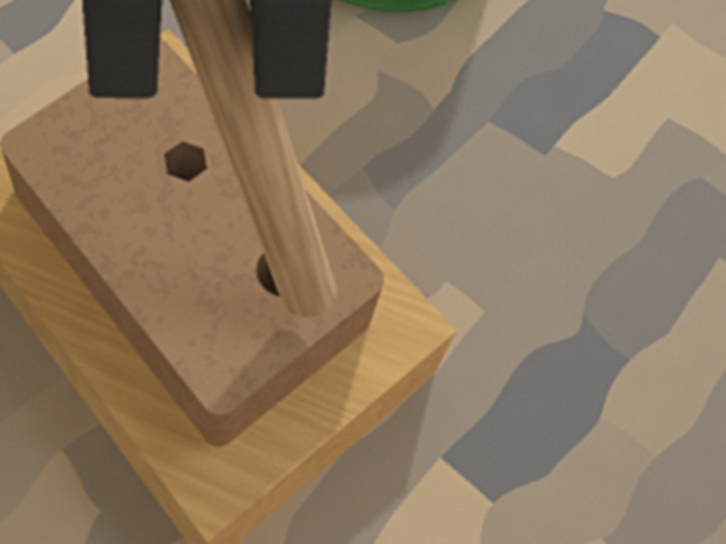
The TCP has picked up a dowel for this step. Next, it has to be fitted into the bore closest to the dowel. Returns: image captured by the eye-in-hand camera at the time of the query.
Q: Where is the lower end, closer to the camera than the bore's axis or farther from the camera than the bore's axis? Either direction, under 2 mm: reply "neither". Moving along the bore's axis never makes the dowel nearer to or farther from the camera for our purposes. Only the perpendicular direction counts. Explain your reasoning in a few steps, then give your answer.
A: Lower end at [308, 292], bore at [283, 271]
Gap along the axis ≈ 8.8 mm
Pushed straight in, it lands at [304, 312]
Its miss has a component of 36.5 px closer to the camera
Scale that way ≈ 5.68 px/mm
Offset = 36.5 / 5.68 = 6.4 mm
Final answer: Closer

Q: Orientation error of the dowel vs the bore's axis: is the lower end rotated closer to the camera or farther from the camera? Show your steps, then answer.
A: Lower end at [308, 292]
50 mm back along its center line: [237, 86]
If it were straight, that would be at [338, 143]
The difference has a component of 47.6 px farther from the camera
At about 6.84 px/mm, that's 47.6 / 6.84 = 7.0 mm
Its back end leans asin(7.0 / 50) = 8° that way, so its lower end points closer to the camera
Final answer: Closer

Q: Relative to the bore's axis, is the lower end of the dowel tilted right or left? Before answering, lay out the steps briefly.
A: Lower end at [308, 292]
50 mm back along its center line: [237, 86]
If it were straight, that would be at [338, 143]
The difference has a component of 110.1 px left
At about 7.96 px/mm, that's 110.1 / 7.96 = 13.8 mm
Its back end leans asin(13.8 / 50) = 16° that way, so its lower end points right
Final answer: Right

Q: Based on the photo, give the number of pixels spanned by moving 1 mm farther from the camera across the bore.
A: 5.6
